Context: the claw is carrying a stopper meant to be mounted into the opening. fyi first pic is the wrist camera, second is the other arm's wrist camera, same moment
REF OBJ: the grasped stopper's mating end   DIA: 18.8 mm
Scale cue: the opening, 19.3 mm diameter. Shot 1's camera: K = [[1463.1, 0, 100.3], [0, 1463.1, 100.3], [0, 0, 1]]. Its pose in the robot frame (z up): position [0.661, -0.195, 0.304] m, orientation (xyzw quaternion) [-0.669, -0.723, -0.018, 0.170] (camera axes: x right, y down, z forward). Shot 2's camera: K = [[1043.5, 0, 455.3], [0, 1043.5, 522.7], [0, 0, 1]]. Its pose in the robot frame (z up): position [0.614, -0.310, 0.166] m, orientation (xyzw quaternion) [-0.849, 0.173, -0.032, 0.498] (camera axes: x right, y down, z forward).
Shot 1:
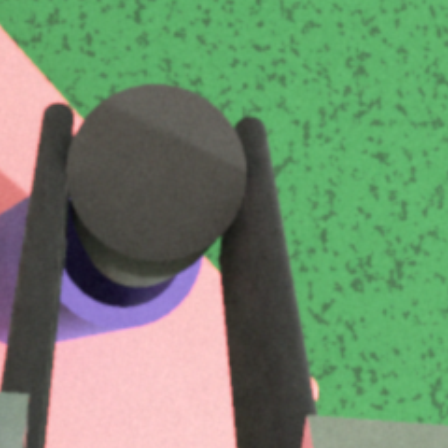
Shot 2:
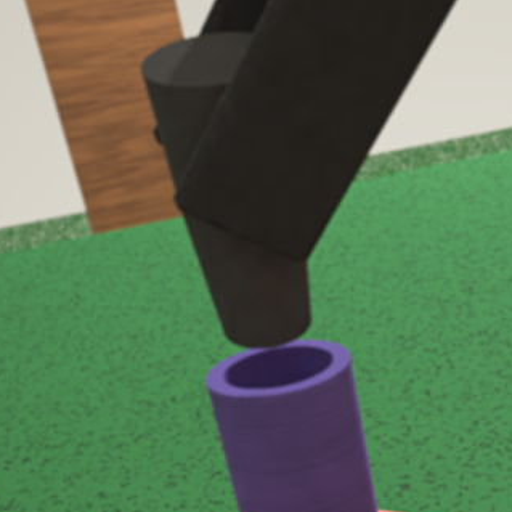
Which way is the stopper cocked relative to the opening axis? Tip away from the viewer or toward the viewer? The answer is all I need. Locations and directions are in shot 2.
away
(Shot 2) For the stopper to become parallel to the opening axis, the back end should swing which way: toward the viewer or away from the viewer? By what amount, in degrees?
15° away
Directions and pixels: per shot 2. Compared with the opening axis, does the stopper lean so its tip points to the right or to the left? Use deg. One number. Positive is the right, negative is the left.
0
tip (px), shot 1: (138,232)
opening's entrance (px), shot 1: (121,240)
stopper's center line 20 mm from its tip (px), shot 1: (145,208)
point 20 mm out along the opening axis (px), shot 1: (164,223)
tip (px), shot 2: (267,323)
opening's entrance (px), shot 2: (278,366)
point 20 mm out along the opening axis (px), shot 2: (253,253)
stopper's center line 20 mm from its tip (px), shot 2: (245,215)
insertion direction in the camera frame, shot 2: [0.12, 0.86, 0.50]
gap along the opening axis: 0.79 cm
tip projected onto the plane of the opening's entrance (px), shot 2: (277,366)
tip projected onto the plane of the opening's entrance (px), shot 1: (122,239)
